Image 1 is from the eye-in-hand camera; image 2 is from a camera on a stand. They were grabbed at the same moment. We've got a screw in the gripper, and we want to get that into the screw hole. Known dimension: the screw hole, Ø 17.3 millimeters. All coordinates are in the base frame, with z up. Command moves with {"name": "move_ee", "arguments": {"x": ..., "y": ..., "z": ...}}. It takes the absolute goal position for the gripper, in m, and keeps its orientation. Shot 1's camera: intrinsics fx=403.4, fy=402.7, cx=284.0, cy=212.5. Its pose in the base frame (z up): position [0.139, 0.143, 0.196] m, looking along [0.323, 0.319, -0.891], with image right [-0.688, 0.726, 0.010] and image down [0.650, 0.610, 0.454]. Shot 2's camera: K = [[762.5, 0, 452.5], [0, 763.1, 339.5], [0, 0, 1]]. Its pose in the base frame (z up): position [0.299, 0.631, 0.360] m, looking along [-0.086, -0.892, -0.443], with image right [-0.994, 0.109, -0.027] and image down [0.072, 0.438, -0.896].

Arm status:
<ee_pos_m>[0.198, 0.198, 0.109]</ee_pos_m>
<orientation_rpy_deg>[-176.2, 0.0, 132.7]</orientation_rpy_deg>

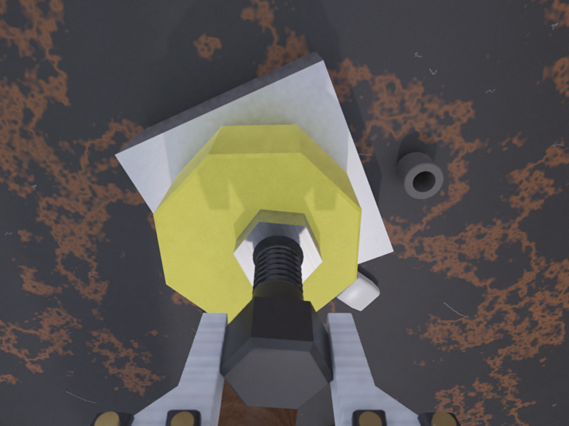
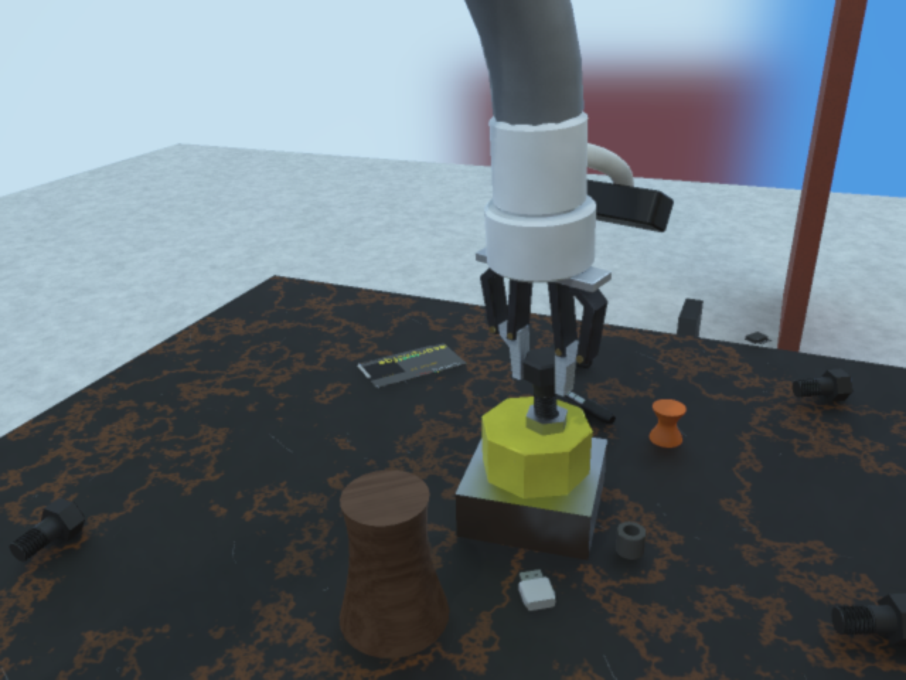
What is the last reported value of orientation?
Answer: [-176.2, 0.0, 132.7]

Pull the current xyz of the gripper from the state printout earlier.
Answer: [0.198, 0.198, 0.109]
